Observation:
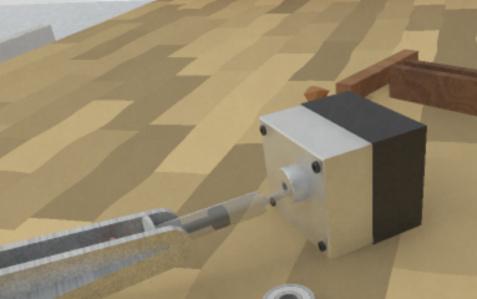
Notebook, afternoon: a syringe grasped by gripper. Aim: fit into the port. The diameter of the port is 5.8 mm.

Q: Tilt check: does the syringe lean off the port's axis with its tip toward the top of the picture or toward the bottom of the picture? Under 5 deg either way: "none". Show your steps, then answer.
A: Tip at (288,192)
50 mm back along its center line: (191,227)
If it were straight, that would be at (188,226)
The difference has a component of 1.8 px toward the bottom of the picture
At about 2.3 px/mm, that's 1.8 / 2.3 = 0.8 mm
Its rear end leans asin(0.8 / 50) = 1° that way, so its tip points toward the top of the picture
=> none

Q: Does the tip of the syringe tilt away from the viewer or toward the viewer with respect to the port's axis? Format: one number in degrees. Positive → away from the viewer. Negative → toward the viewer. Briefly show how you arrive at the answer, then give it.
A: If it were straight, the syringe would be seen about 68° from end-on
It's seen about 62° from end-on
Its rear end leans 68 - 62 = 6° toward the viewer, so its tip points away from the viewer
=> 6

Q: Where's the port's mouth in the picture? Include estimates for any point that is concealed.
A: (284,186)

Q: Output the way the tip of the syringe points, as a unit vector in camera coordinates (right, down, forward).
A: [0.81, -0.35, 0.47]

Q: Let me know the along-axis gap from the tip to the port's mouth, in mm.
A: 0.3 mm

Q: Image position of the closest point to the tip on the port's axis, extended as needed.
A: (284,186)

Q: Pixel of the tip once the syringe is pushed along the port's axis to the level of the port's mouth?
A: (288,192)
